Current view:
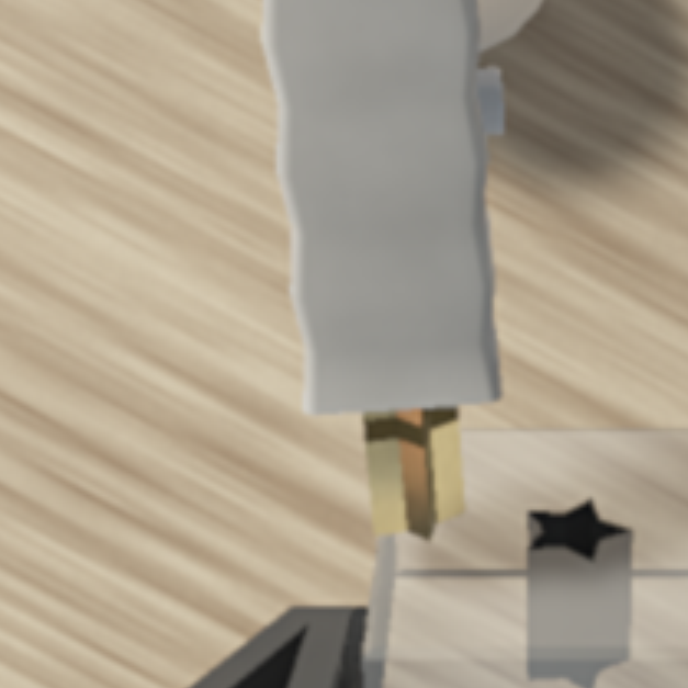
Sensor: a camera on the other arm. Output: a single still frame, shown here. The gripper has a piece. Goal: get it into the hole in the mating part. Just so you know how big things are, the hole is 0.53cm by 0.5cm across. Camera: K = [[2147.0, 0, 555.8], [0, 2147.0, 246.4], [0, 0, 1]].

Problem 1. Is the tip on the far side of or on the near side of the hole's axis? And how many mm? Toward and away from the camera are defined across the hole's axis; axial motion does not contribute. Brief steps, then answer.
Tip at [415, 516], hole at [574, 529]
Gap along the axis ≈ 2.9 mm
Pushed straight in, it lands at [417, 567]
Its miss has a component of 35.1 px to the near side
Scale that way ≈ 12.59 px/mm
Offset = 35.1 / 12.59 = 2.8 mm
So: 2.8 mm to the near side
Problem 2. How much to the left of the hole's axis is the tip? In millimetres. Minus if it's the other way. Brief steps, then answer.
Tip at [415, 516], hole at [574, 529]
Gap along the axis ≈ 2.9 mm
Pushed straight in, it lands at [417, 567]
Its miss has a component of 157.8 px left
Scale that way ≈ 21.33 px/mm
Offset = 157.8 / 21.33 = 7.4 mm
So: 7.4
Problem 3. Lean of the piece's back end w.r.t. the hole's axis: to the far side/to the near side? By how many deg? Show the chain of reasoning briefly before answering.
Tip at [415, 516]
20 mm back along its center line: [381, 117]
If it were straight, that would be at [400, 117]
The difference has a component of 0.4 px to the far side
At about 10.03 px/mm, that's 0.4 / 10.03 = 0.0 mm
Its back end leans asin(0.0 / 20) = 0° that way
So: 0 degrees
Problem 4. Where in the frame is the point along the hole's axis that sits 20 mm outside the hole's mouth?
[576, 148]
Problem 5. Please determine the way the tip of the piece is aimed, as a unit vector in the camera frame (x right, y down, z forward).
[0.04, 0.88, 0.47]
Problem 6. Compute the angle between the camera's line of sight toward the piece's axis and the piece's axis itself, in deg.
55
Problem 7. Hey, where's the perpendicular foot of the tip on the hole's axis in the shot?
[574, 479]
